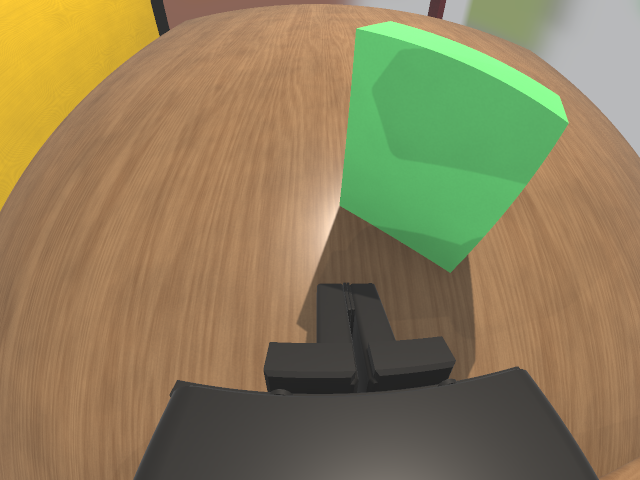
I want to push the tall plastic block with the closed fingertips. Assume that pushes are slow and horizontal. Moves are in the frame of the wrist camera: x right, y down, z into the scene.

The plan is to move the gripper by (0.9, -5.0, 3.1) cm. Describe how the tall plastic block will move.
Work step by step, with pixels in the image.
The push goes from (344, 304) to (356, 184).
In the image, it goes mostly up.
The center of mass is at (432, 157). Projected to the push's height, it's at (411, 207).
The push's line passes left of the center of mass.
Pushing up, left of the center of mass, turns it clockwise.
Answer: It slides, and turns clockwise by about 15° (seen from above).

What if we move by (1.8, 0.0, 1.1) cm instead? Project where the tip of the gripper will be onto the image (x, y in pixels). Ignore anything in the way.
(386, 296)

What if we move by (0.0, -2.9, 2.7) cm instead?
(339, 228)

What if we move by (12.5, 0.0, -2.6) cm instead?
(606, 290)
